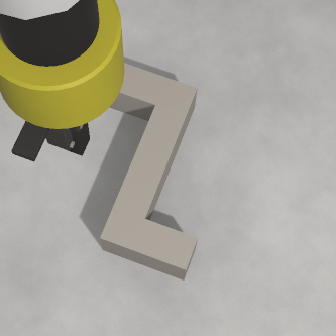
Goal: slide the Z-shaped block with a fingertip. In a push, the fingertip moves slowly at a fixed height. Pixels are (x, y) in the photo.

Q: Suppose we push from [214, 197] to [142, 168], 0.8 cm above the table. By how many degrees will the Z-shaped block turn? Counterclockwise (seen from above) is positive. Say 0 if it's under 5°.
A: 0
